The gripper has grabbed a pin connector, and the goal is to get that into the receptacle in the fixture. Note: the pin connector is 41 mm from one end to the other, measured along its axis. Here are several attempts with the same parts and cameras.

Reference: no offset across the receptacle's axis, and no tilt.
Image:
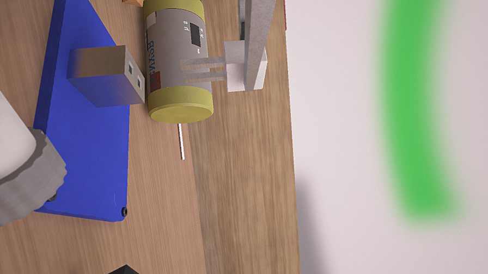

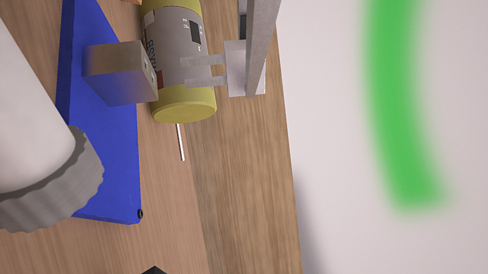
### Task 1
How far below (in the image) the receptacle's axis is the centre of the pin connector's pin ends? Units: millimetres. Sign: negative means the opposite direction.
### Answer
2.4
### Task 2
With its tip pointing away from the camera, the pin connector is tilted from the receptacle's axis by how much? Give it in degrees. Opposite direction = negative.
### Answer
3
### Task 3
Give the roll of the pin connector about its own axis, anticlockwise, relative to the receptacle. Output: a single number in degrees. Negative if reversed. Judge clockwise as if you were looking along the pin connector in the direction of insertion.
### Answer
-28
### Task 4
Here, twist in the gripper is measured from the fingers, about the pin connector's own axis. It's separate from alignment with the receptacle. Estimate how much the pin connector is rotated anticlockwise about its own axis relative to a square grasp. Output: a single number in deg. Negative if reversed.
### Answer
-28
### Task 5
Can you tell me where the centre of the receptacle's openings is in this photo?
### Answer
[150, 72]
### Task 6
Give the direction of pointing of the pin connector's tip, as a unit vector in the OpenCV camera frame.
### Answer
[-0.99, 0.10, -0.07]
